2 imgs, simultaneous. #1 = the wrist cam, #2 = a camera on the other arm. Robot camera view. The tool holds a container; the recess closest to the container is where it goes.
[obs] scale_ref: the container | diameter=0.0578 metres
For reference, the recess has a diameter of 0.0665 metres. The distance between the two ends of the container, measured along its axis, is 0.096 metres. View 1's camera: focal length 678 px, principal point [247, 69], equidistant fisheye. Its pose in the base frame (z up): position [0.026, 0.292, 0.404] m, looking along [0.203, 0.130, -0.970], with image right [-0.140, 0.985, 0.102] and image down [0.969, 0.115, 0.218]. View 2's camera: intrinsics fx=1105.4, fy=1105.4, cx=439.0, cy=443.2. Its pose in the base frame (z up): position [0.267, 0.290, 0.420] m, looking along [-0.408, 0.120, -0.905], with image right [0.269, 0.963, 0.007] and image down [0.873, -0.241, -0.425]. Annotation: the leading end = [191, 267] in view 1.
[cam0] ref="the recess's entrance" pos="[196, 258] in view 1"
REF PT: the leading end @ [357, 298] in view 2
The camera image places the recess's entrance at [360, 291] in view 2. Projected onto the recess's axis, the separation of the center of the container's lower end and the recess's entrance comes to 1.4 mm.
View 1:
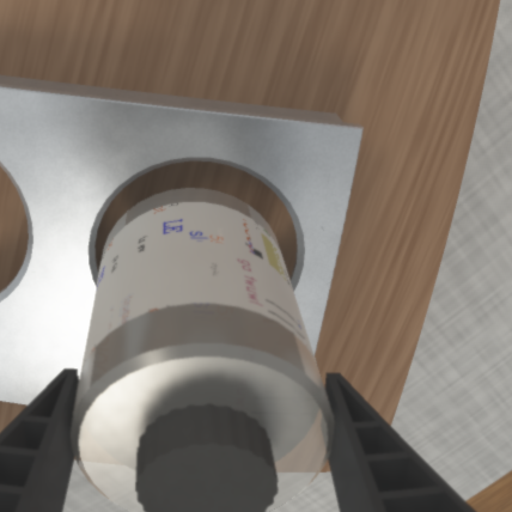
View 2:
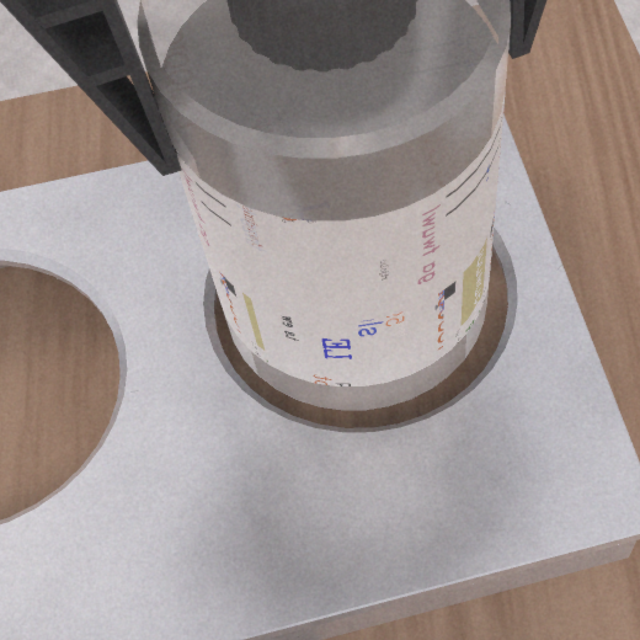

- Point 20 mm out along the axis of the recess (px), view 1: [199, 290]
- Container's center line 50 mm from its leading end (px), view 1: [197, 360]
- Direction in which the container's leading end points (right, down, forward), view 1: [-0.10, -0.22, 0.97]
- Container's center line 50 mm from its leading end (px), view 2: [340, 149]
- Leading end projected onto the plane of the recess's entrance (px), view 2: [357, 302]
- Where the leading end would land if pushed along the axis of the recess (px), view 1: [191, 265]
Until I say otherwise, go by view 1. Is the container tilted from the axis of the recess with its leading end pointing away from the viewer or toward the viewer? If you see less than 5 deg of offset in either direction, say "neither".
neither
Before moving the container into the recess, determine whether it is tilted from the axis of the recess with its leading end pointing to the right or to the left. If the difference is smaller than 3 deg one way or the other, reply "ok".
ok
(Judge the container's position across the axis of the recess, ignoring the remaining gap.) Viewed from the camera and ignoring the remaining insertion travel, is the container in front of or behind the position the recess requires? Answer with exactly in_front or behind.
behind
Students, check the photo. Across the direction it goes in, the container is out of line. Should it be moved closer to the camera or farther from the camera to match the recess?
Closer
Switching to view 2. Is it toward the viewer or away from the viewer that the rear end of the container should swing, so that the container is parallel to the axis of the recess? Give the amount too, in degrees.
0 deg
